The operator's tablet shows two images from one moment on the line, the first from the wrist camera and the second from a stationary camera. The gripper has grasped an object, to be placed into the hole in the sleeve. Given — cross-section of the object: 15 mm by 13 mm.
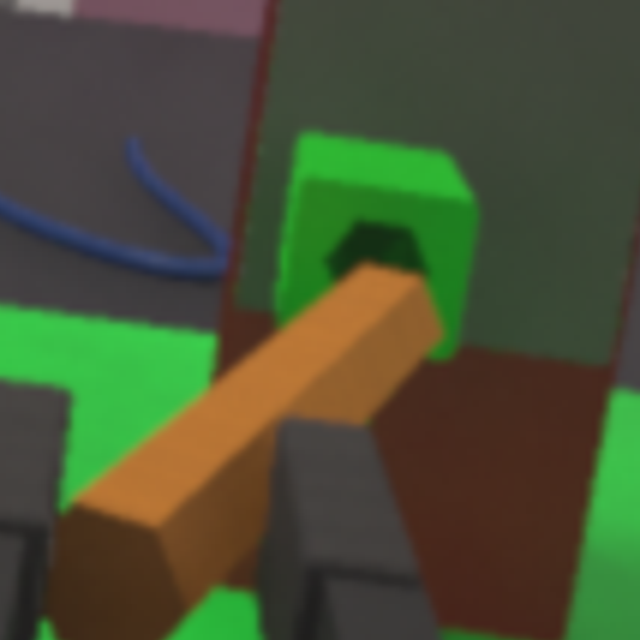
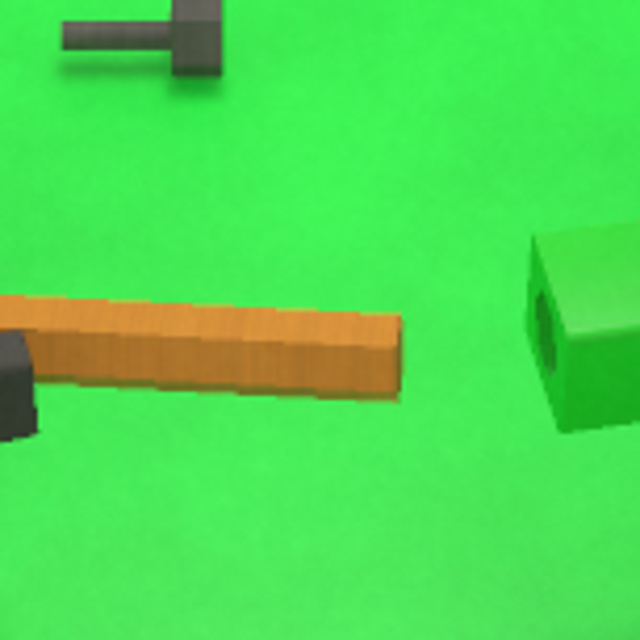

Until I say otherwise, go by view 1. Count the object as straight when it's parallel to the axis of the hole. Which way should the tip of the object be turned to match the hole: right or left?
Left
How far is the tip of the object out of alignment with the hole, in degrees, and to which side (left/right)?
18.5 degrees, right
